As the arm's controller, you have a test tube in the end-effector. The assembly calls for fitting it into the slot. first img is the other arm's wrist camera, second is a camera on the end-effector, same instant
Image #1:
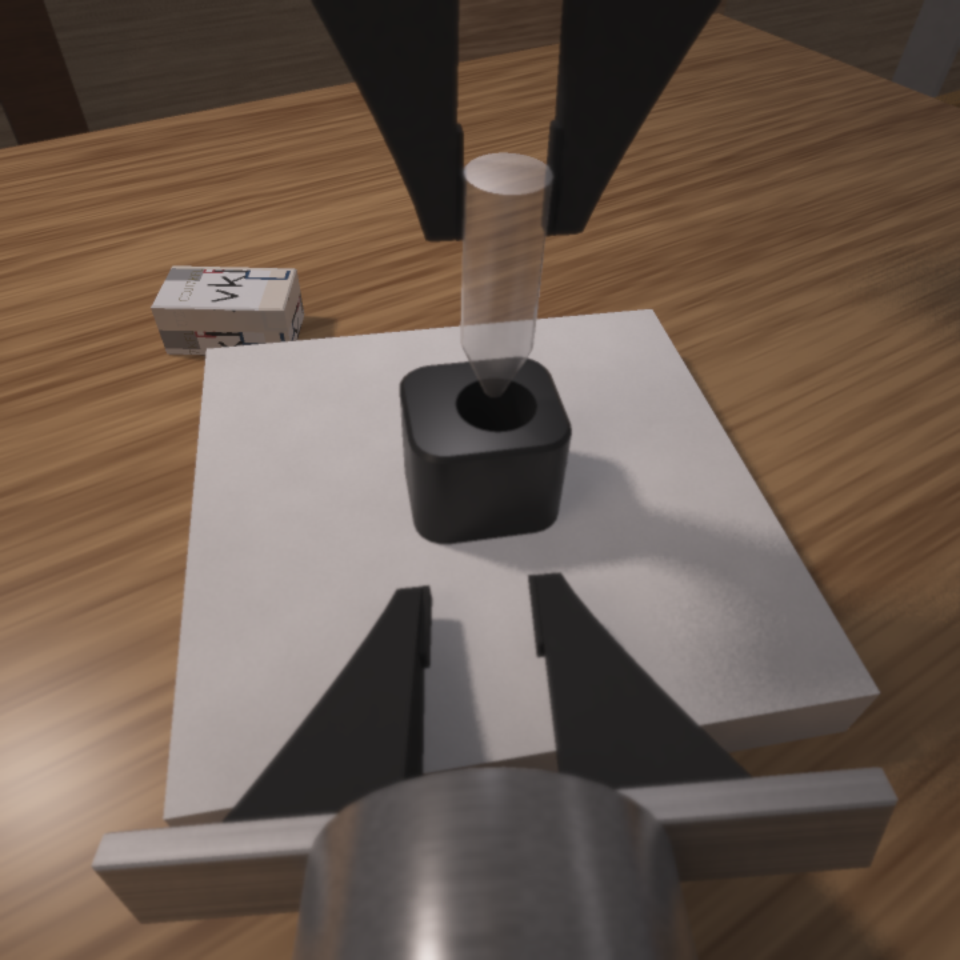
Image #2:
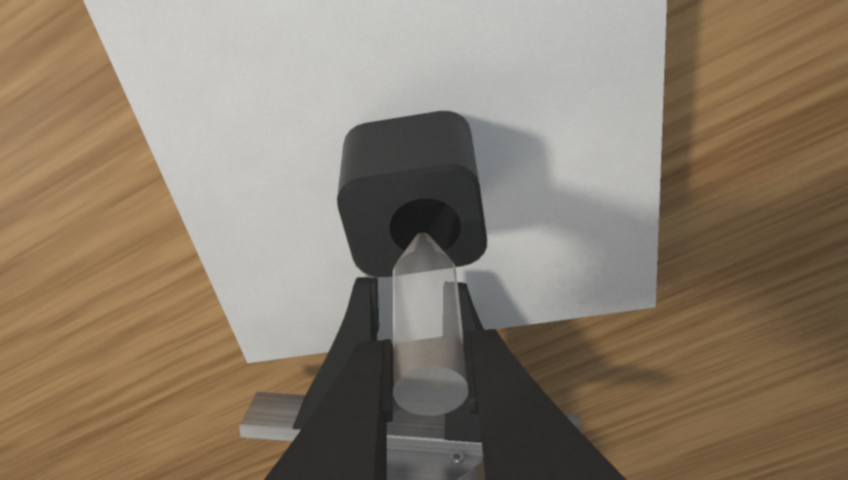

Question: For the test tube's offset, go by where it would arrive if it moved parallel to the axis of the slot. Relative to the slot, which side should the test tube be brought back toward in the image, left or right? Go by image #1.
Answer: Right
